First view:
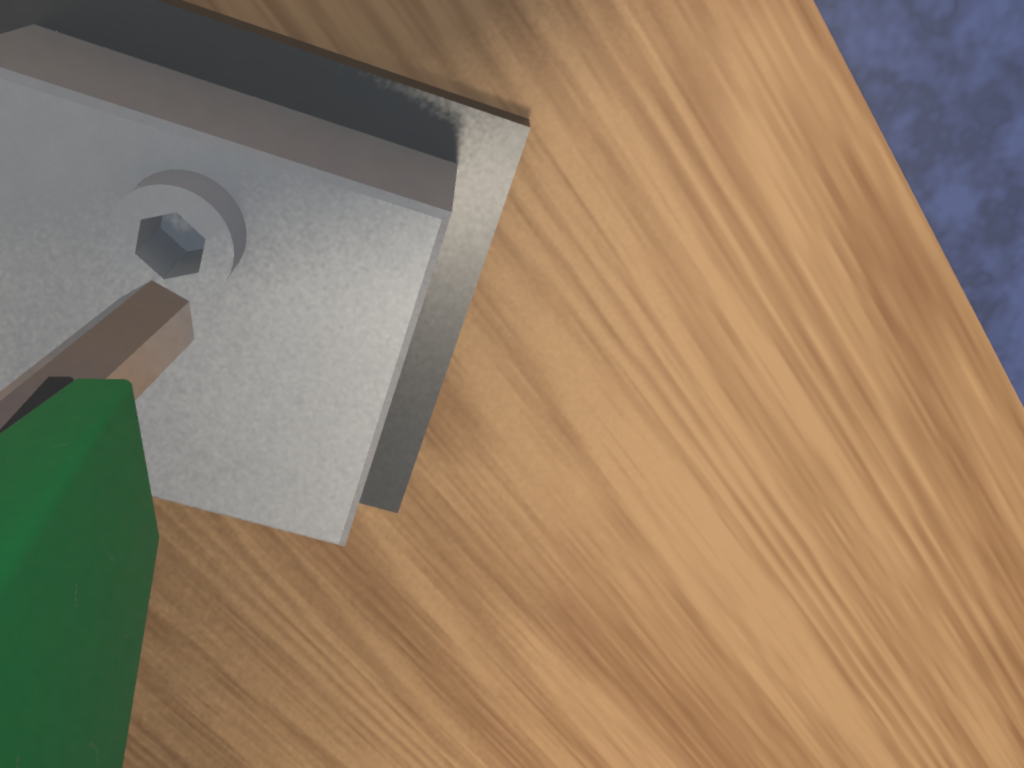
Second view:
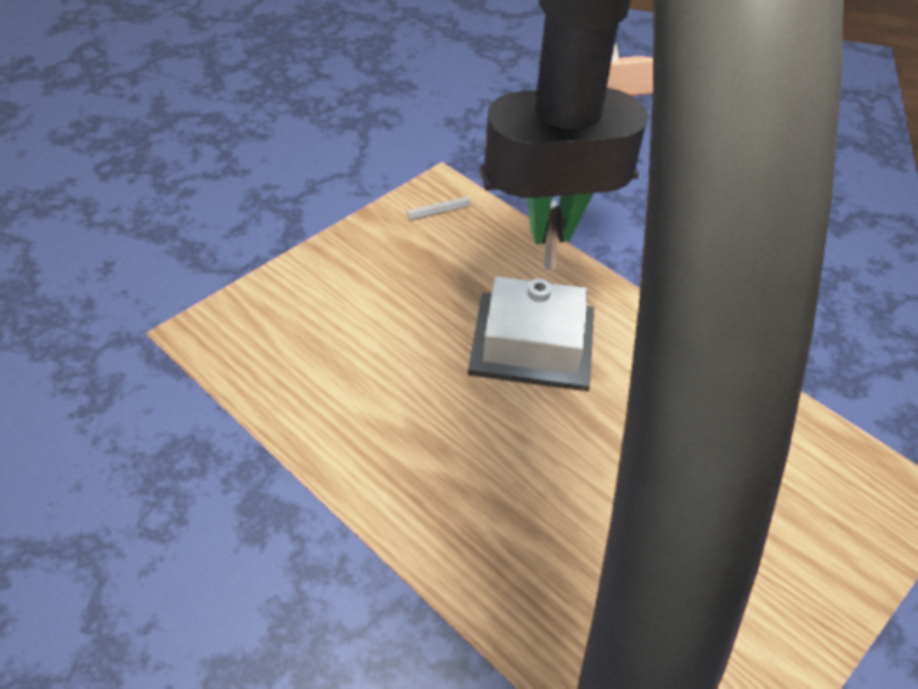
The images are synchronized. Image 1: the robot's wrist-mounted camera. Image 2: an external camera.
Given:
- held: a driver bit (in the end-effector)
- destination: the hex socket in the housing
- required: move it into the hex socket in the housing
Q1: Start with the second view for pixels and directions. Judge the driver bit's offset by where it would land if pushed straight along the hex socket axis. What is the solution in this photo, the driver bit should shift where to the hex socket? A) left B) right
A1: A
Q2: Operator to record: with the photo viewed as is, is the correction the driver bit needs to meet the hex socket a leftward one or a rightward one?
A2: Leftward
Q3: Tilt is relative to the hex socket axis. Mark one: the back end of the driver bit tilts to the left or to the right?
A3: left
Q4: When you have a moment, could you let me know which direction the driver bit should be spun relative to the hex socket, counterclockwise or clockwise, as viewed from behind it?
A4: Clockwise
